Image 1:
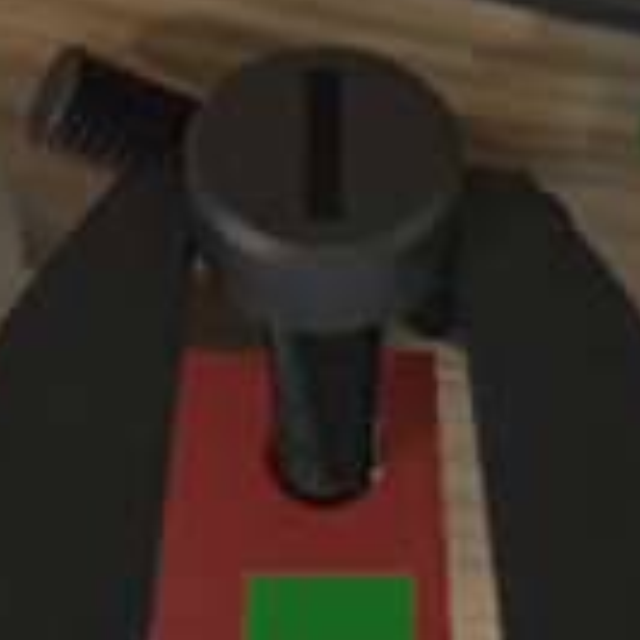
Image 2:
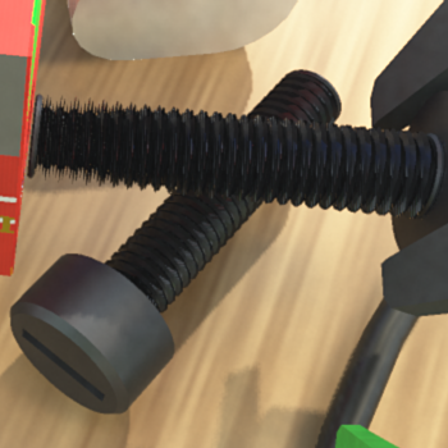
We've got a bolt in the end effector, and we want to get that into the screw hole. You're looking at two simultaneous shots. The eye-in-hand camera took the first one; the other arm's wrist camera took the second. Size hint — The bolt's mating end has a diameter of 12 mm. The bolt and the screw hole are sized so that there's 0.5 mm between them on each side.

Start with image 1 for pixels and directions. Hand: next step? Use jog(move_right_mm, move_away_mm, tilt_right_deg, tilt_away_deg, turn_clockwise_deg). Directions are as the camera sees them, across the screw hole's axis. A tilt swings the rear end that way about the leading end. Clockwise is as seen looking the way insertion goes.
jog(0.0, 0.0, 0, 0, 0)
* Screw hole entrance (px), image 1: (324, 454)
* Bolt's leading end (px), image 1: (324, 452)
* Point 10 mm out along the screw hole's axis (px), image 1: (324, 422)
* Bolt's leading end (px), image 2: (31, 136)
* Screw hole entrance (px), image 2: (27, 135)
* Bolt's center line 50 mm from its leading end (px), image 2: (398, 173)
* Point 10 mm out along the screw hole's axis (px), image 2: (100, 143)
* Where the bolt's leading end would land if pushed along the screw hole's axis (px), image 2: (27, 135)
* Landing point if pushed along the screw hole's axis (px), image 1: (324, 454)
